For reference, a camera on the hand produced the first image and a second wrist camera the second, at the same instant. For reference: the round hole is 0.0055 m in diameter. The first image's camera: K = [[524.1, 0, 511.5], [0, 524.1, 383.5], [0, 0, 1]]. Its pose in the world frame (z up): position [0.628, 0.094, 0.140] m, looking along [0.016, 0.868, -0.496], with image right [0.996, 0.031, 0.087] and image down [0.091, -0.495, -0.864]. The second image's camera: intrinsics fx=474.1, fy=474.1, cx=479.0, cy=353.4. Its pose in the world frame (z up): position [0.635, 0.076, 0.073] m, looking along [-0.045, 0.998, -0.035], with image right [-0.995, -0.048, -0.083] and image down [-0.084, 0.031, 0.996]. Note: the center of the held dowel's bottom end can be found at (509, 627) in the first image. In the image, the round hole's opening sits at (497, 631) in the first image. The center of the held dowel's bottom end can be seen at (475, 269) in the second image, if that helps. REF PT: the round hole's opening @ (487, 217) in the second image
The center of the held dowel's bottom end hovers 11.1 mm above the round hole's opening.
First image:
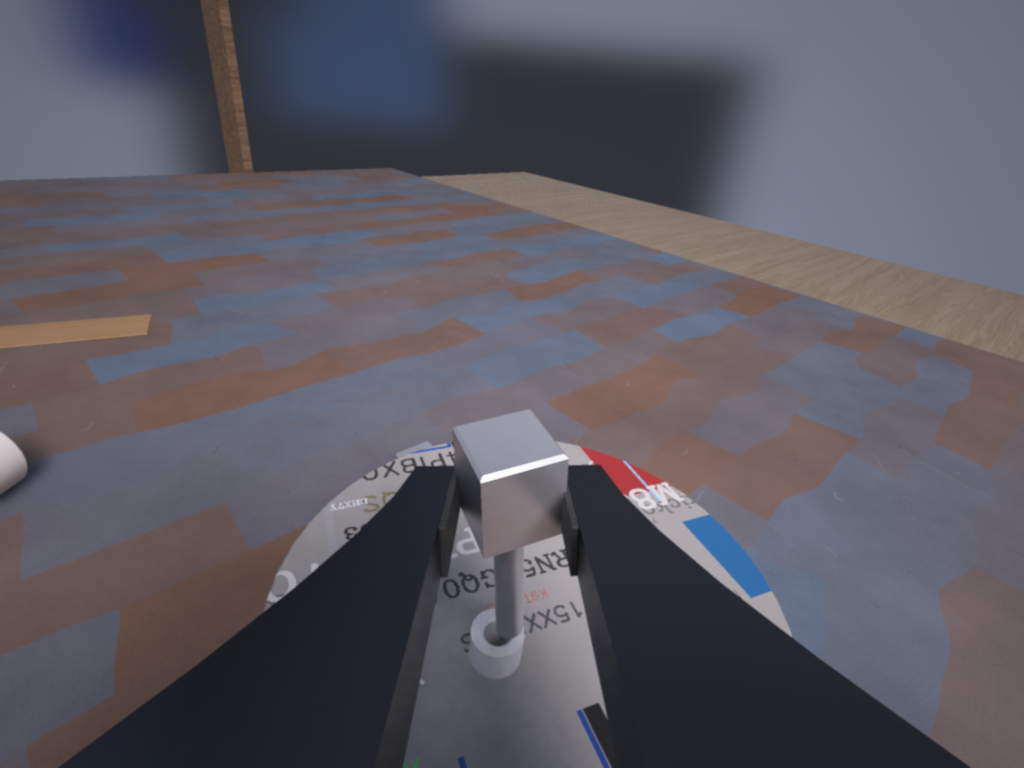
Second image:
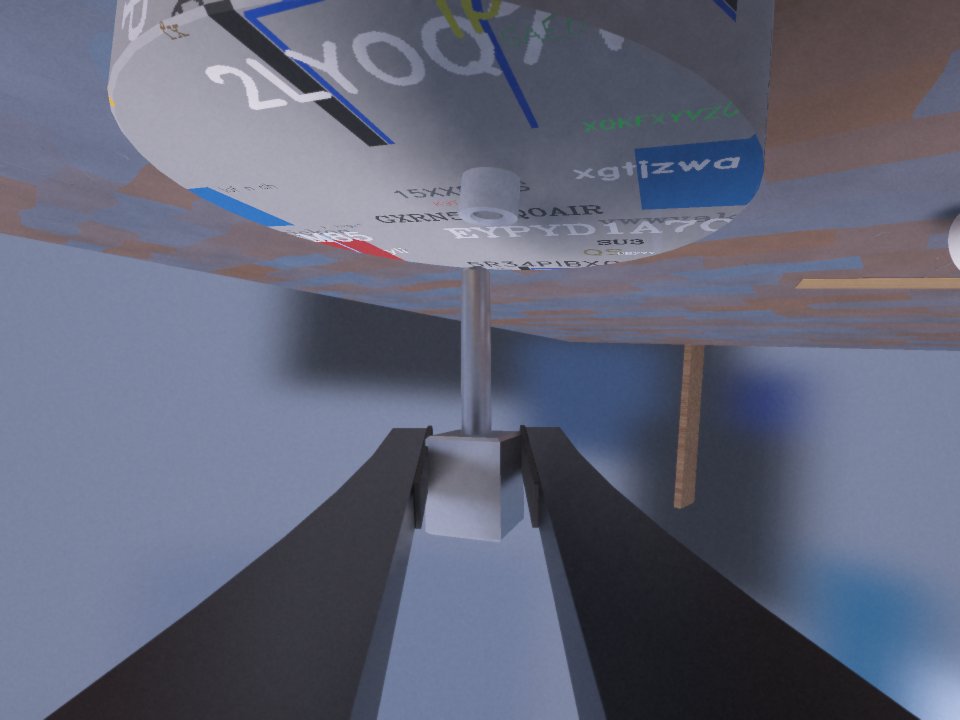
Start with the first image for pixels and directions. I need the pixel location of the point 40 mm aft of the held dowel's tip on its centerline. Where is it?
(508, 450)

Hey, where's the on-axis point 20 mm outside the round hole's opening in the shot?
(505, 561)

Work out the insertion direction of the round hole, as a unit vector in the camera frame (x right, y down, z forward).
[-0.09, 0.86, 0.50]

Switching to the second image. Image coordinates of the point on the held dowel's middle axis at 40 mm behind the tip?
(476, 516)

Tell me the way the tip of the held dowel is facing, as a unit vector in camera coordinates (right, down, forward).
[-0.01, -1.00, 0.07]

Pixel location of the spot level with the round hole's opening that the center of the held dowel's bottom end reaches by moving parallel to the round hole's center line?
(480, 203)

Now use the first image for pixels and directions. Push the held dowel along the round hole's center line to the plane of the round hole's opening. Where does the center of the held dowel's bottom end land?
(504, 664)

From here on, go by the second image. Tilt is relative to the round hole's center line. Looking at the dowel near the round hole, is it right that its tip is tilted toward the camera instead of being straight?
No

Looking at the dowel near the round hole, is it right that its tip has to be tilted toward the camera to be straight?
Yes

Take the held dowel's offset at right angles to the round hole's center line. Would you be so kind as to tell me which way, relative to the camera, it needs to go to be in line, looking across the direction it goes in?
Away from the camera

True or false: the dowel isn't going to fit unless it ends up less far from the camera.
False

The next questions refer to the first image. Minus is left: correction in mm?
-2 mm

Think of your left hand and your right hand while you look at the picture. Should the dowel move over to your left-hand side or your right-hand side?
It should move over to the left-hand side.

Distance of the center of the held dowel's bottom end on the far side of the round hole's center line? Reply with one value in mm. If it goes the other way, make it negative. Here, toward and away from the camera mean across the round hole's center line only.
-7
